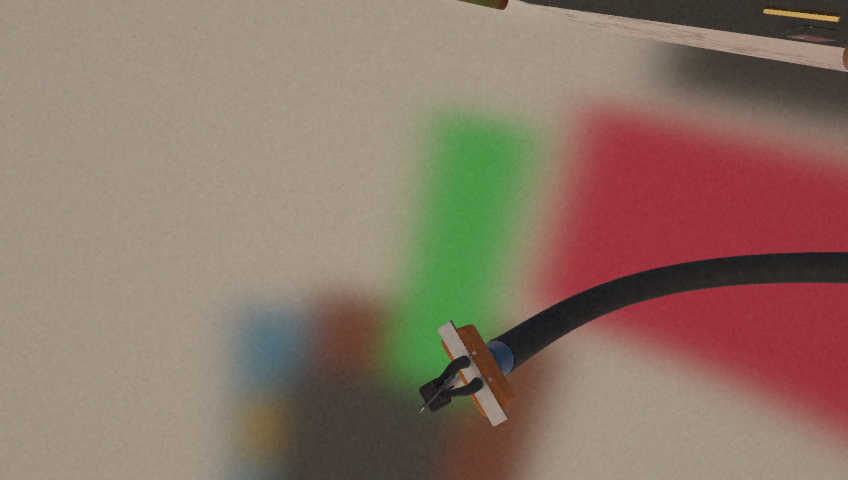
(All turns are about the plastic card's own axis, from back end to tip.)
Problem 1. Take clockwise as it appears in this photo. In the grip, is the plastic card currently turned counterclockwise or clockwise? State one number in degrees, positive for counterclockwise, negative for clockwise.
16
